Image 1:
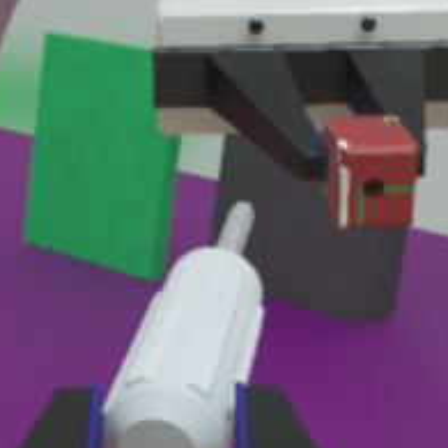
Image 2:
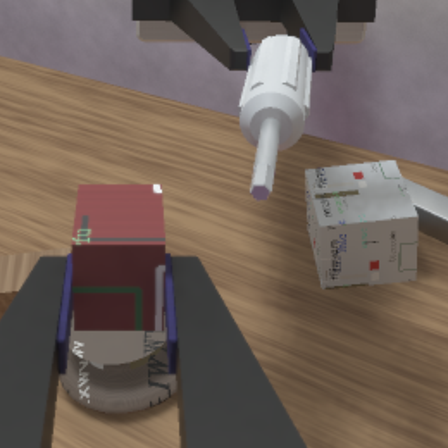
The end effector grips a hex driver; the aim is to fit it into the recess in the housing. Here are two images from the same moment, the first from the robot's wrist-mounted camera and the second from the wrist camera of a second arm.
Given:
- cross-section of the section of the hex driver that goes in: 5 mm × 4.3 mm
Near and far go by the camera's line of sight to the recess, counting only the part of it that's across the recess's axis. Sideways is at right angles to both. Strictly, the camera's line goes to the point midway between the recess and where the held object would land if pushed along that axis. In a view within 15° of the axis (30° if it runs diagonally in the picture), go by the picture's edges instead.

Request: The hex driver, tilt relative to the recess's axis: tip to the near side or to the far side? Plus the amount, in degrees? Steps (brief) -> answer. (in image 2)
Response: Tip at (260,192)
50 mm back along its center line: (274,108)
If it were straight, that would be at (235,106)
The difference has a component of 5.7 px to the far side
At about 3.36 px/mm, that's 5.7 / 3.36 = 1.7 mm
Its tail end leans asin(1.7 / 50) = 2° that way, so its tip points to the near side
So: 2° to the near side
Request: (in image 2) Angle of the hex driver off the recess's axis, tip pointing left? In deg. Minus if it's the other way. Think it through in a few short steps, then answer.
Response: Tip at (260,192)
50 mm back along its center line: (274,108)
If it were straight, that would be at (235,106)
The difference has a component of 37.3 px right
At about 3.68 px/mm, that's 37.3 / 3.68 = 10.1 mm
Its tail end leans asin(10.1 / 50) = 12° that way, so its tip points left
So: 12
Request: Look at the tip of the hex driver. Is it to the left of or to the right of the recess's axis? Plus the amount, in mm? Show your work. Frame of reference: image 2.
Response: Tip at (260,192), recess at (125,222)
Gap along the axis ≈ 12.5 mm
Pushed straight in, it lands at (268,221)
Its miss has a component of 142.0 px right
Scale that way ≈ 4.8 px/mm
Offset = 142.0 / 4.8 = 29.6 mm
So: 29.6 mm right
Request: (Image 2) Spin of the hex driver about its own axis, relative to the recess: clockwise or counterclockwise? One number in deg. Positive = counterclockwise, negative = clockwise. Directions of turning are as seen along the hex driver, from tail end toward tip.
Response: 18
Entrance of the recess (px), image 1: (373,189)
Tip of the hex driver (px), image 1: (242,211)
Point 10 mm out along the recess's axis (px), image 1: (382,205)
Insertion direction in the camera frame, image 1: [-0.02, -0.34, 0.94]
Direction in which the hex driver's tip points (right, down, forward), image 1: [0.19, -0.34, 0.92]
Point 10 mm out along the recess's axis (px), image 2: (125,199)
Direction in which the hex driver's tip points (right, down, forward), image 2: [-0.21, 0.38, -0.90]
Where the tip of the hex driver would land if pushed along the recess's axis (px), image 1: (238,191)
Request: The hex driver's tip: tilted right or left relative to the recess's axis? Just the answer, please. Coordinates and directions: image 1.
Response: Right
